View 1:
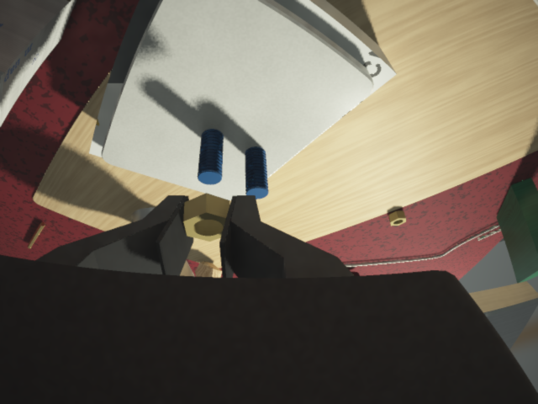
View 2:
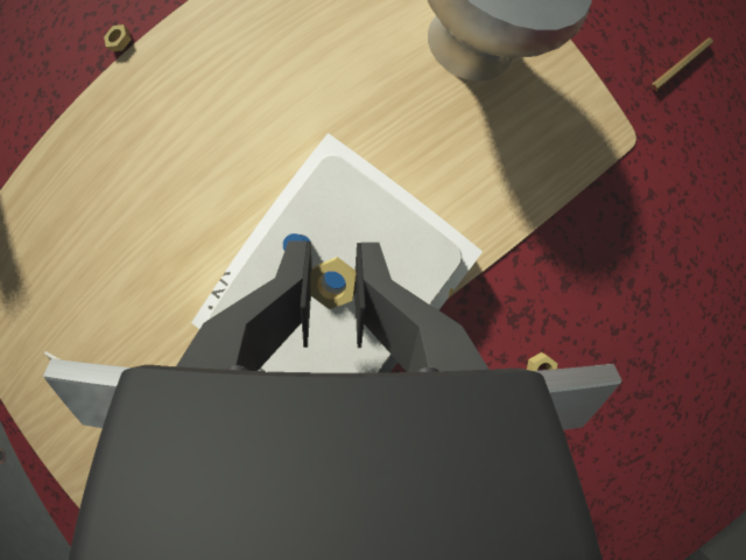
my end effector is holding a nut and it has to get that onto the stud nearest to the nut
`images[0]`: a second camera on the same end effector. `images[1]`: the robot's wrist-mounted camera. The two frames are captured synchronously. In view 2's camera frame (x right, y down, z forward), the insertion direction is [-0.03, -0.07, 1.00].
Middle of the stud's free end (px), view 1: (209, 178)
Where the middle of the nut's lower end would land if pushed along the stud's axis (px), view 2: (336, 277)
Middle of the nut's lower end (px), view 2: (334, 280)
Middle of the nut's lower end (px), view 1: (207, 208)
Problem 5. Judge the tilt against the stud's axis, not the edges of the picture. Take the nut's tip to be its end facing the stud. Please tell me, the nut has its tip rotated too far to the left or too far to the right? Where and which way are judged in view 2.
Too far to the right.
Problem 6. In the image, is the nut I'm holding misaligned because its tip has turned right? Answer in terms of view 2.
Yes
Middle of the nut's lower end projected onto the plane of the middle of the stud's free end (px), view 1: (209, 178)
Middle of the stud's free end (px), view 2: (336, 277)
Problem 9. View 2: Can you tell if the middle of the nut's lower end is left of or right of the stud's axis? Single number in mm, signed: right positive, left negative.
0.0
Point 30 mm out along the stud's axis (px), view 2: (330, 286)
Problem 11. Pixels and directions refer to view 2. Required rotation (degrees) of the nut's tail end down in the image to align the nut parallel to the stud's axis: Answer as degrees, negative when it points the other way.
-8
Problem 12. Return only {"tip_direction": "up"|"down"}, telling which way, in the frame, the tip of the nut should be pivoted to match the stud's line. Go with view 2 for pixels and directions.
{"tip_direction": "down"}
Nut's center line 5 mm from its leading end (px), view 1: (208, 222)
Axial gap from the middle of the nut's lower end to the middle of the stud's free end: 10.6 mm
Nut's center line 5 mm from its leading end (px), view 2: (332, 283)
